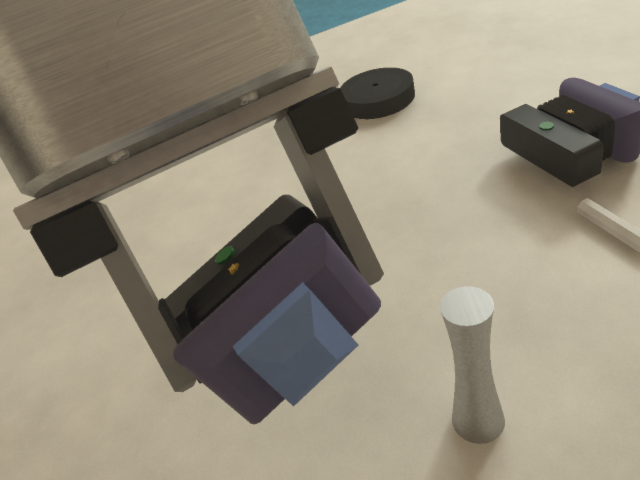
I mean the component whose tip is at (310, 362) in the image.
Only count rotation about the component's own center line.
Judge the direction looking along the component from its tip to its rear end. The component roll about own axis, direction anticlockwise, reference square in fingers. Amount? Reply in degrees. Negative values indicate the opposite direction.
16
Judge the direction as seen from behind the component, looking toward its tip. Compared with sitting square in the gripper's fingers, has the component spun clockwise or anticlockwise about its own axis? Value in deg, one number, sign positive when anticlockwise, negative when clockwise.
-16
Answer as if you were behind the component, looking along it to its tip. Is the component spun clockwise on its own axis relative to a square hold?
Yes
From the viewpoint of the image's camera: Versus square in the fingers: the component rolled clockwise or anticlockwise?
Anticlockwise
